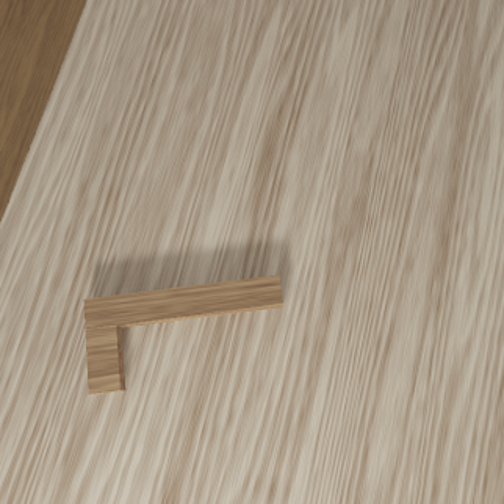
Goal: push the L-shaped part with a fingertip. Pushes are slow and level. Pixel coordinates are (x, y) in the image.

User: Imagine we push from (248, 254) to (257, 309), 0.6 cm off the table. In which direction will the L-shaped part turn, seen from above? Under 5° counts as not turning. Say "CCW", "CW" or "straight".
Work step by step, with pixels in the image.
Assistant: In the image, it goes mostly down.
The center of mass is at (166, 316).
The push's line passes right of the center of mass.
Pushing down, right of the center of mass, turns it clockwise.
Answer: CW
